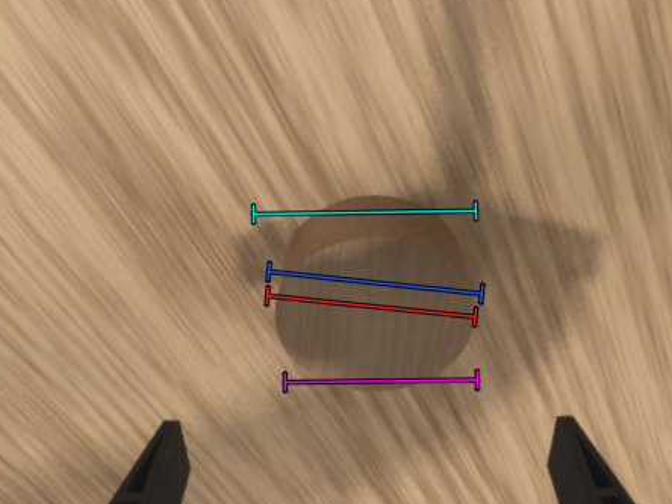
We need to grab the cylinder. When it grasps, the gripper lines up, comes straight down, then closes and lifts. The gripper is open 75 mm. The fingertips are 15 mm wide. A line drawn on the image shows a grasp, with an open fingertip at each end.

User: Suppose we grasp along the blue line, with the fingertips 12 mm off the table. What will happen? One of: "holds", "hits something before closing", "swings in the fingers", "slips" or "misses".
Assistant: holds
